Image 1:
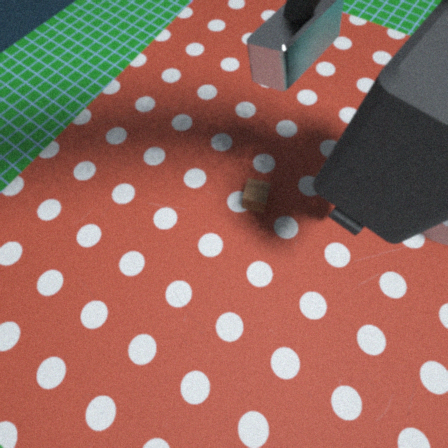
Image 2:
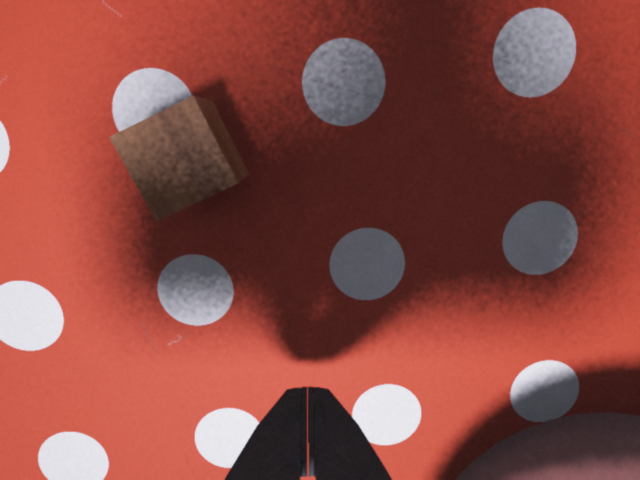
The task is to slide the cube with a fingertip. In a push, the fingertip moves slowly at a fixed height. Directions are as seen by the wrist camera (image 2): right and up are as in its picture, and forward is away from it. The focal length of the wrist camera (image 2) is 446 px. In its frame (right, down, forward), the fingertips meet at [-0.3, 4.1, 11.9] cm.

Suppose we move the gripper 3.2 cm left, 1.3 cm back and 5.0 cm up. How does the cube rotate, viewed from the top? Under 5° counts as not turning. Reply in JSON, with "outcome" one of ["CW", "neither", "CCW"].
{"outcome": "CW"}

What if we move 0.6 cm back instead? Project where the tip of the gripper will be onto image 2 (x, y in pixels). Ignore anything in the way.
[307, 402]

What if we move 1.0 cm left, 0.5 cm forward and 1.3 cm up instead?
[270, 341]
